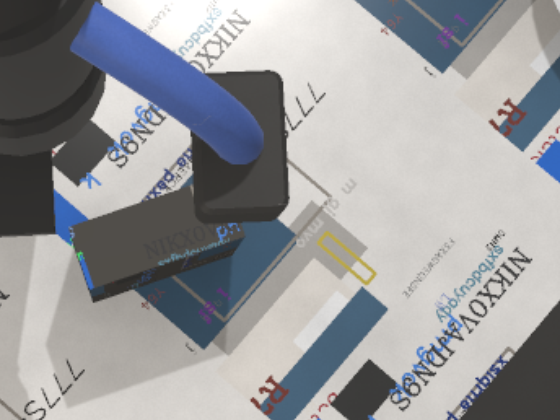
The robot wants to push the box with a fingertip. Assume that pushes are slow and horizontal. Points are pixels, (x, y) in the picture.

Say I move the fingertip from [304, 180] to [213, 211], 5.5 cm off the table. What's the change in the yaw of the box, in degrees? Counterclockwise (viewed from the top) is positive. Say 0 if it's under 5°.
0
